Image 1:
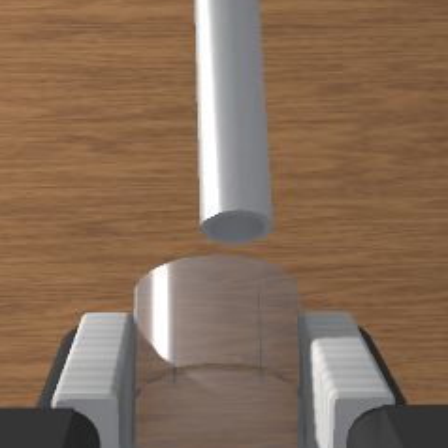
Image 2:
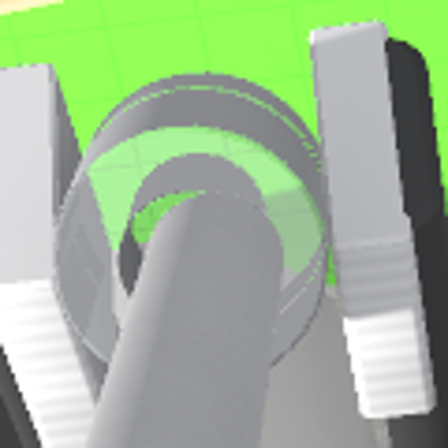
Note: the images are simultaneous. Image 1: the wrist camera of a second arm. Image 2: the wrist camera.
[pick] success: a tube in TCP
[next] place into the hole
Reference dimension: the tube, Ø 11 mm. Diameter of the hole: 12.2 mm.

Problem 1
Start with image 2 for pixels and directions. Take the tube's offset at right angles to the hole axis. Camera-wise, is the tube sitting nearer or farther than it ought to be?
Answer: nearer

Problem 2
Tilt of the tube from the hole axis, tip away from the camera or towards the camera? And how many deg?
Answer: towards, 1 deg

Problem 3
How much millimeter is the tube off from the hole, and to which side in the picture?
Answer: 2.0 mm to the right

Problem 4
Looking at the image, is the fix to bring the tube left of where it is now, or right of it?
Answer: The fix is to bring it left.

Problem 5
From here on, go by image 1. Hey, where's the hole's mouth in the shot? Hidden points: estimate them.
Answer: [216, 291]

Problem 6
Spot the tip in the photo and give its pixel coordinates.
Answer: [236, 228]

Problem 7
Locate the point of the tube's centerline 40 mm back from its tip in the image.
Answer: [227, 19]

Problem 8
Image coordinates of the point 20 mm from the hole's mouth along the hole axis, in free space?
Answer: [214, 171]

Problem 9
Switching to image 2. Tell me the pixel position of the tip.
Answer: [215, 259]

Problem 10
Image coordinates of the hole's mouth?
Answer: [190, 261]

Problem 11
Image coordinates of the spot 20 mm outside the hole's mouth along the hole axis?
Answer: [175, 331]

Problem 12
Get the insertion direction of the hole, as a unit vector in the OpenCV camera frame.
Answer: [-0.01, -0.27, 0.96]

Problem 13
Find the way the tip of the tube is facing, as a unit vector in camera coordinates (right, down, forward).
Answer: [0.00, -0.28, 0.96]

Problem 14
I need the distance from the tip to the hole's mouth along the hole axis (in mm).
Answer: 12.0 mm

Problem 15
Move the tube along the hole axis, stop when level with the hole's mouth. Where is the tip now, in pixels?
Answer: [222, 220]

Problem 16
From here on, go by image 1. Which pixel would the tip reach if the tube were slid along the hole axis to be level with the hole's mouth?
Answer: [238, 300]
